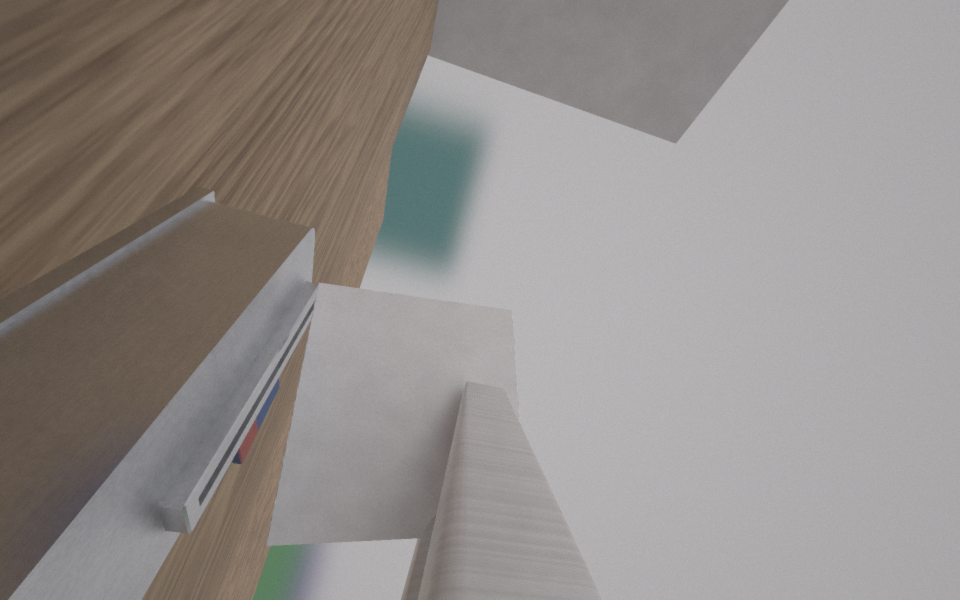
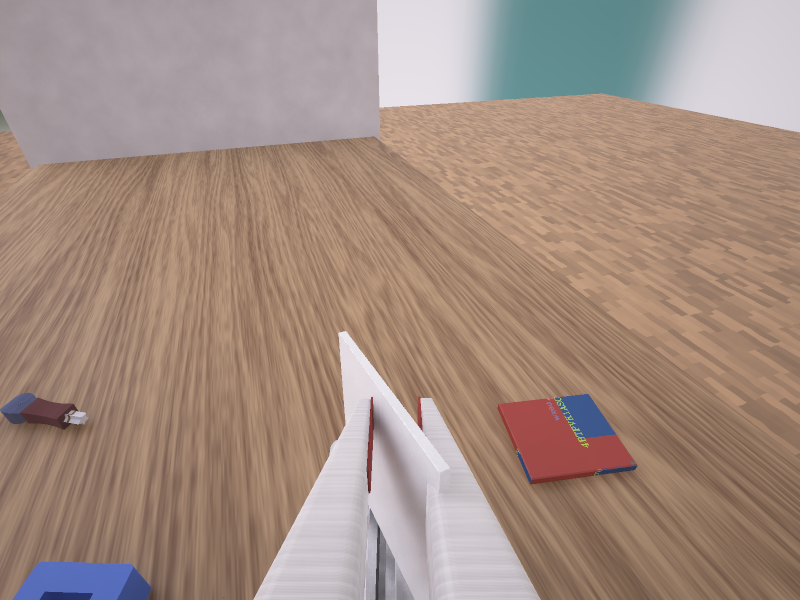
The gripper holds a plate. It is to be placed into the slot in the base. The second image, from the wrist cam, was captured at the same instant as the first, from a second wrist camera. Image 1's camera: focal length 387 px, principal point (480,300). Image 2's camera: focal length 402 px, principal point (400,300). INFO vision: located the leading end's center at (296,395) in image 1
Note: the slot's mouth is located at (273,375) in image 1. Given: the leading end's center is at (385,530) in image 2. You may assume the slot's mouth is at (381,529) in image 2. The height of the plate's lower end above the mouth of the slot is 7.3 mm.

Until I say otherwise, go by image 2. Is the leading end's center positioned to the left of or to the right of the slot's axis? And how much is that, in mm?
Right, 1.3 mm
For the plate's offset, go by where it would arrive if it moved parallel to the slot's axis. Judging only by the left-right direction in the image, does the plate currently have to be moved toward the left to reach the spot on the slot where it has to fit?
Yes
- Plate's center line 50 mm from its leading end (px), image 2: (382,420)
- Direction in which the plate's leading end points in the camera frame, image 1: [-0.94, -0.14, -0.31]
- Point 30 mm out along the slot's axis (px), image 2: (379,484)
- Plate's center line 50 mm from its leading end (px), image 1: (477,405)
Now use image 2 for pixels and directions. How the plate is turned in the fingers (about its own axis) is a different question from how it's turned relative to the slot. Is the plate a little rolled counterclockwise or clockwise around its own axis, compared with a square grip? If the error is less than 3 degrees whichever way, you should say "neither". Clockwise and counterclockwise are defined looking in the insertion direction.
Counterclockwise
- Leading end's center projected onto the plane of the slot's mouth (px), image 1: (266,389)
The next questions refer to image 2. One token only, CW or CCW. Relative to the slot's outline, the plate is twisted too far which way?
CCW
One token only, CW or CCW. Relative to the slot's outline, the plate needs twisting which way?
CW
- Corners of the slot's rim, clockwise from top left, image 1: (316,298), (315,305), (199,507), (198,498)
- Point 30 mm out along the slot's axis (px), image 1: (387,397)
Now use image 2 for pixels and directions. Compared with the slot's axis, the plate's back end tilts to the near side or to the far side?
Far side
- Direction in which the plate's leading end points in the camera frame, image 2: [0.00, 0.90, 0.44]
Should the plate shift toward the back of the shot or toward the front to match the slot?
Toward the back
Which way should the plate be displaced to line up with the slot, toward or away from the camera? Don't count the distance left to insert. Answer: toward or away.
away
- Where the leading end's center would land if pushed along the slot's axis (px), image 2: (385,540)
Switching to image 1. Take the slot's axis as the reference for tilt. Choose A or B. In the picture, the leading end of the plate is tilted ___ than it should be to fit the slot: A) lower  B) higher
A
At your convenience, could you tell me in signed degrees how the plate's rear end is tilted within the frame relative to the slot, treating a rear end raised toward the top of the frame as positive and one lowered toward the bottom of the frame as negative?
+7.2°
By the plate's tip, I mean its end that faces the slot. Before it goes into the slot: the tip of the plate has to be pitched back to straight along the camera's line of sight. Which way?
Away from the lens
